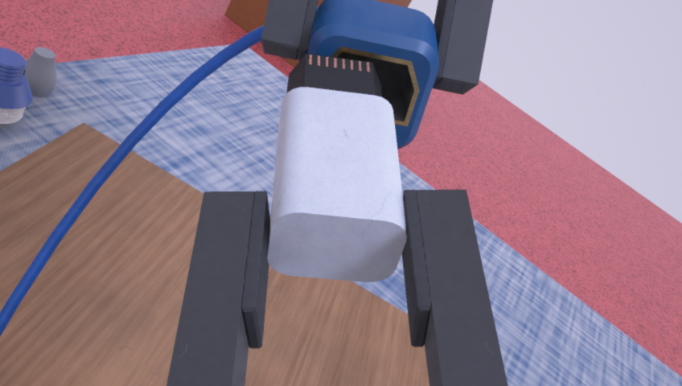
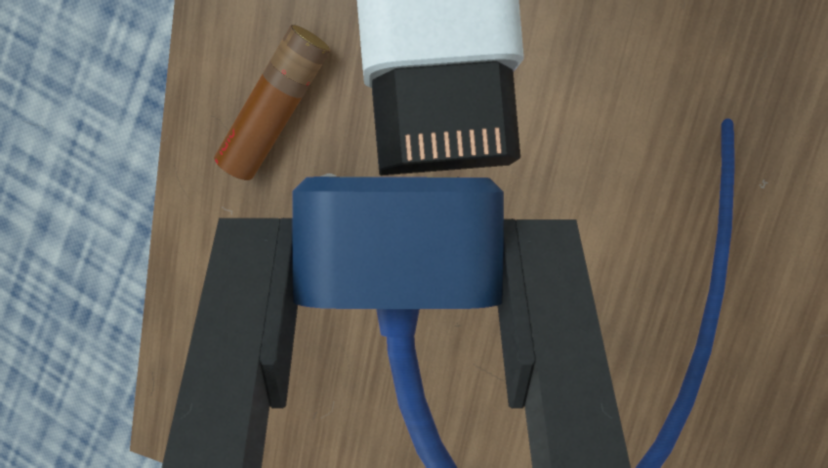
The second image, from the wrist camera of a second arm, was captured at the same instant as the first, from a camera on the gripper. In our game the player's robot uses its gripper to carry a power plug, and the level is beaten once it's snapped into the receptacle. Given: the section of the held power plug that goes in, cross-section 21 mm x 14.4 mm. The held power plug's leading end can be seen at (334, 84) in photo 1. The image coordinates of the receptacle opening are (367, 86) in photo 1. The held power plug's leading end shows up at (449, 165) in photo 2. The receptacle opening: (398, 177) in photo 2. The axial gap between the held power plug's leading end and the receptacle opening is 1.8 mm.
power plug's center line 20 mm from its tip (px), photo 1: (334, 142)
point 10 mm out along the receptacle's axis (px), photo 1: (366, 110)
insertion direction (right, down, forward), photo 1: [0.06, -0.64, 0.76]
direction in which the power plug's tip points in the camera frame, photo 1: [-0.01, -0.72, 0.70]
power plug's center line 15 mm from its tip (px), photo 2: (441, 66)
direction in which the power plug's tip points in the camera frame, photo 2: [0.09, 1.00, -0.02]
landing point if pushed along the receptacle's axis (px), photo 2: (449, 177)
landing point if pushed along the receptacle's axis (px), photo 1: (334, 80)

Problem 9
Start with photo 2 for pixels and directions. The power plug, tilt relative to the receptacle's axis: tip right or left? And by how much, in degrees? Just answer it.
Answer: 5° right

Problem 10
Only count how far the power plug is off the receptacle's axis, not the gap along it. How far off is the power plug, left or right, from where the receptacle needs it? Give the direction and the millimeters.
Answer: 7.6 mm right

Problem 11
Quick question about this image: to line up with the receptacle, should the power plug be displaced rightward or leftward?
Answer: It should be displaced leftward.

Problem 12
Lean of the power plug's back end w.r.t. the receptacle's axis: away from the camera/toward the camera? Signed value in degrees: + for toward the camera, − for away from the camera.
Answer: -5

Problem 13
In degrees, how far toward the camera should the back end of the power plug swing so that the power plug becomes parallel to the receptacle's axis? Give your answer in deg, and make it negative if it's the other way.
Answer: 5

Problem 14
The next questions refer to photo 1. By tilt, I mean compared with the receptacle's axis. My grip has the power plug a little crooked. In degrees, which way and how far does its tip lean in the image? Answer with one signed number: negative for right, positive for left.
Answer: 4°

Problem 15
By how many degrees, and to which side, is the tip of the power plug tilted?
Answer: 4° to the left
